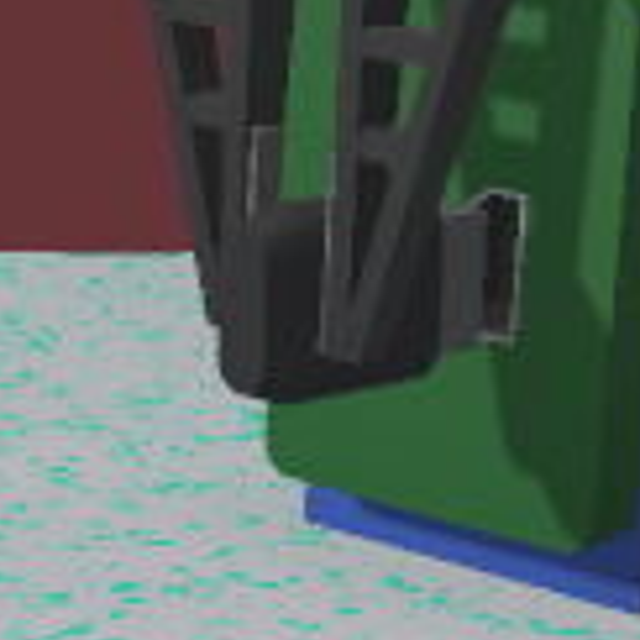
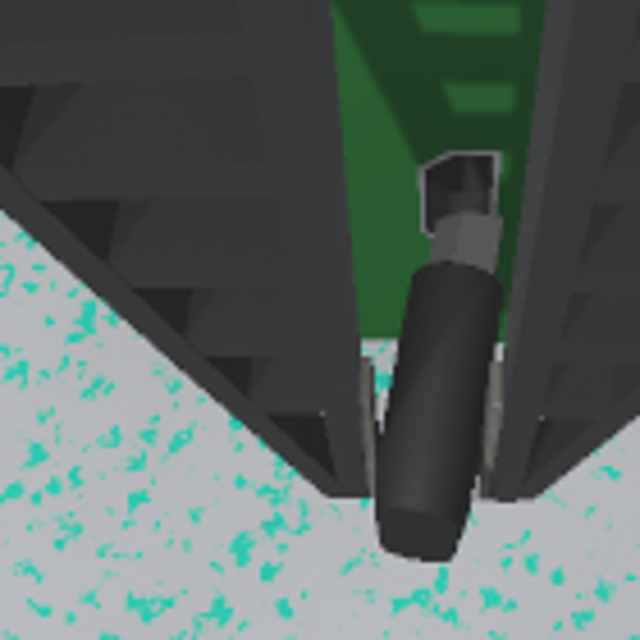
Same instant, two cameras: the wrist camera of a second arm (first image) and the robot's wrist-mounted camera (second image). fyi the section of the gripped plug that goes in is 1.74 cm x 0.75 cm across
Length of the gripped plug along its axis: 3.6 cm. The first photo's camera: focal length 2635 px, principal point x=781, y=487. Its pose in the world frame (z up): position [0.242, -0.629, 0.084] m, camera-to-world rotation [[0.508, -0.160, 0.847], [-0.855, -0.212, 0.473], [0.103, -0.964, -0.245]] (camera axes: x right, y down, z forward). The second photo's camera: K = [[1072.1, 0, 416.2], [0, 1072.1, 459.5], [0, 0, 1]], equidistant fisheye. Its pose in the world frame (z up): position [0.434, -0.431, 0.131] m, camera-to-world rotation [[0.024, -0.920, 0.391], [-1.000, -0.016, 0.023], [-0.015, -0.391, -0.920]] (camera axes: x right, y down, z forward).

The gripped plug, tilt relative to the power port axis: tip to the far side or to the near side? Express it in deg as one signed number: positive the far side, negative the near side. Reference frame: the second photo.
-3
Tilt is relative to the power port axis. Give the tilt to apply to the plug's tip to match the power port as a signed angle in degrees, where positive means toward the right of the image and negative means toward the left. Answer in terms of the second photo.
-9°
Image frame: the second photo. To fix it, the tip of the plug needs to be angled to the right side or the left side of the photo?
It needs to be angled to the left side.
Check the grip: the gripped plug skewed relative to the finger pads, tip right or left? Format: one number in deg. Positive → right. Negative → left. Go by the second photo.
+8
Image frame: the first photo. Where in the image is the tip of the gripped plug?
x=464, y=274
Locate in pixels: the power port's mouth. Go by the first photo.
x=490, y=263
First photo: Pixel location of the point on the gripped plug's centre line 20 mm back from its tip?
x=343, y=294
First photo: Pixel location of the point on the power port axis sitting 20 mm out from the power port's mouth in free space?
x=391, y=278
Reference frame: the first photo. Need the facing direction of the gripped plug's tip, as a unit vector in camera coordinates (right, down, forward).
[0.63, -0.18, 0.75]
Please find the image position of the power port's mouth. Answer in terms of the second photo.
x=458, y=201
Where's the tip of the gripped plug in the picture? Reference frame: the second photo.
x=467, y=250
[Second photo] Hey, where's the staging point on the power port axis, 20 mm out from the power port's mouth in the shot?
x=457, y=344
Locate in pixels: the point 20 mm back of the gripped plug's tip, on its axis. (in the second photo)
x=440, y=403
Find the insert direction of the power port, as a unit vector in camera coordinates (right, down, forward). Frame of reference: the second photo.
[0.02, -0.92, 0.39]
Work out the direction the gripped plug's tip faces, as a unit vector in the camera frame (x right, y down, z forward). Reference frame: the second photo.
[0.17, -0.93, 0.33]
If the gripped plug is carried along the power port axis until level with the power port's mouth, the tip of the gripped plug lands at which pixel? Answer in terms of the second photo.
x=467, y=203
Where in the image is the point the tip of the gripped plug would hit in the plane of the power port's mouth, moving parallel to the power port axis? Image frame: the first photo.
x=497, y=269
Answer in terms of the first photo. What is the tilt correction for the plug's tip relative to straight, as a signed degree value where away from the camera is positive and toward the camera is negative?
+9°
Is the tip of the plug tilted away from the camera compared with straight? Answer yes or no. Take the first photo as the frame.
no
